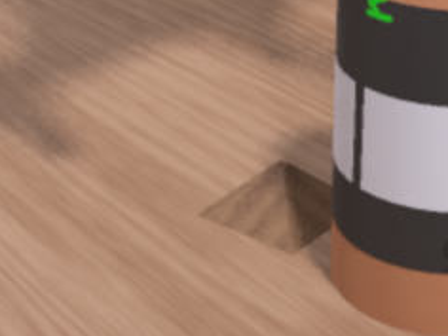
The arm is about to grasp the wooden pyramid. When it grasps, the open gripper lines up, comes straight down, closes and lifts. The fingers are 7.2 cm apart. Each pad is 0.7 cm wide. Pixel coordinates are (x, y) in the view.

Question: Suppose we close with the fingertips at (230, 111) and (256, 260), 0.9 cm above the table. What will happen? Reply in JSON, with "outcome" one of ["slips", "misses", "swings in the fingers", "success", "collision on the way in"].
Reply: {"outcome": "slips"}
